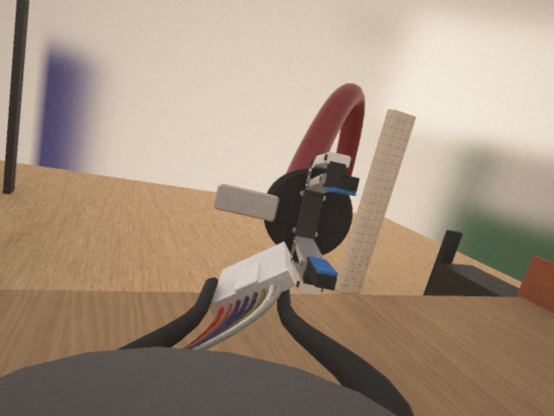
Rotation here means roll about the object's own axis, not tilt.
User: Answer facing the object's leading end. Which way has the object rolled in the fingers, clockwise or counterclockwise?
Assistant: clockwise
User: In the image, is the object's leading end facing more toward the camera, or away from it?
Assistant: away
